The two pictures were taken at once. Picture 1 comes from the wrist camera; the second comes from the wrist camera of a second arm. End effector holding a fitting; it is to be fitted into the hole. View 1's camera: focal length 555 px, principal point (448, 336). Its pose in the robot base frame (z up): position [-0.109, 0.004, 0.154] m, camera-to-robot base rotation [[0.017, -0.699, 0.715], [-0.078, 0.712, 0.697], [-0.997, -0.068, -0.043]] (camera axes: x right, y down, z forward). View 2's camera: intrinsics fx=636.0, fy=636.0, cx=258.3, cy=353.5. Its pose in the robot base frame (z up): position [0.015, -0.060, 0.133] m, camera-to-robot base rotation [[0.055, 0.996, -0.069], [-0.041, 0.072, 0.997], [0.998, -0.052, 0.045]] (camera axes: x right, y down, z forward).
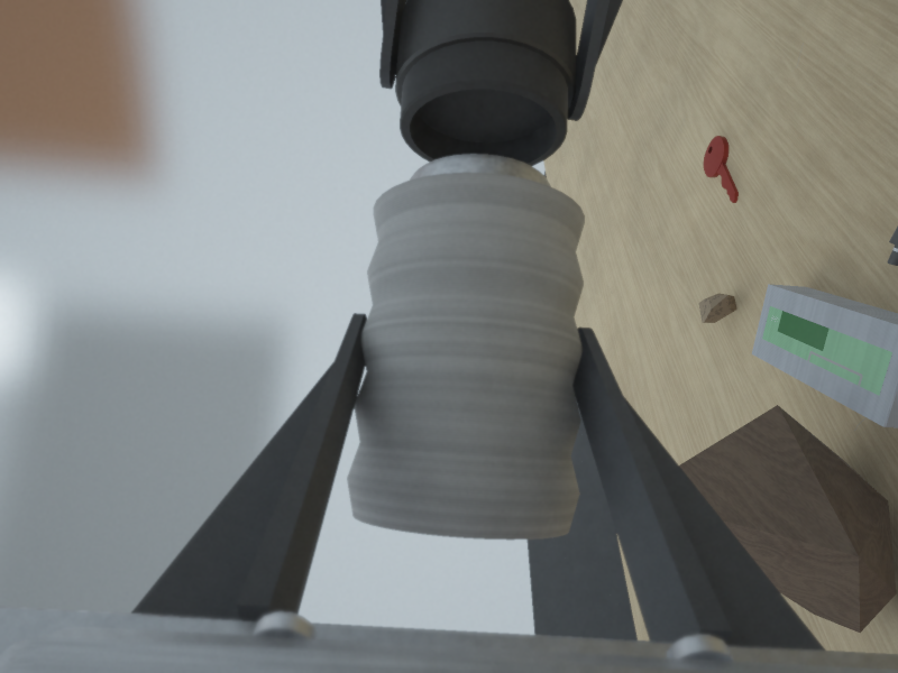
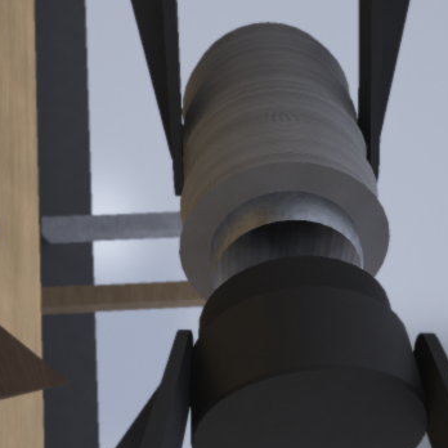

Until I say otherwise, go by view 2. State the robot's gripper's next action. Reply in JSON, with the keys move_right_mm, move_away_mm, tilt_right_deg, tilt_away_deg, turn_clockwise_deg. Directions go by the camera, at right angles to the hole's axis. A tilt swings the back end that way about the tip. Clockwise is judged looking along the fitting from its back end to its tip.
{"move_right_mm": 0.0, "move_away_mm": 0.0, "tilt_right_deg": 0, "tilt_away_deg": 0, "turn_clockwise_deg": 0}
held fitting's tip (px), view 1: (479, 189)
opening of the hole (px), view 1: (482, 135)
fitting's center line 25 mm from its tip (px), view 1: (472, 309)
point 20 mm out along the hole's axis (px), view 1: (477, 225)
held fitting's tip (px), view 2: (287, 277)
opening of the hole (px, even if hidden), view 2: (294, 325)
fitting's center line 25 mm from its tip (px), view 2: (277, 196)
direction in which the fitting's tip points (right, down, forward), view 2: [0.06, 0.78, -0.62]
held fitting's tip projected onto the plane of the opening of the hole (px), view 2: (294, 325)
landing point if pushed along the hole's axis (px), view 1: (482, 135)
